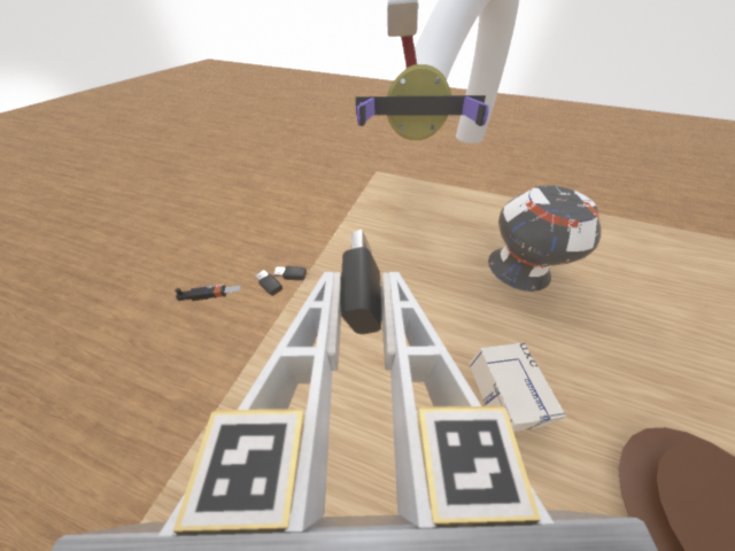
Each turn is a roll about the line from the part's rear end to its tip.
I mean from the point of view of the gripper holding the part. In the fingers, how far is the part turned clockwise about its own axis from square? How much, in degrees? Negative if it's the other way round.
-20.4
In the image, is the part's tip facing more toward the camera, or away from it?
Away
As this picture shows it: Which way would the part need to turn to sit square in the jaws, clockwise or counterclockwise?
Clockwise
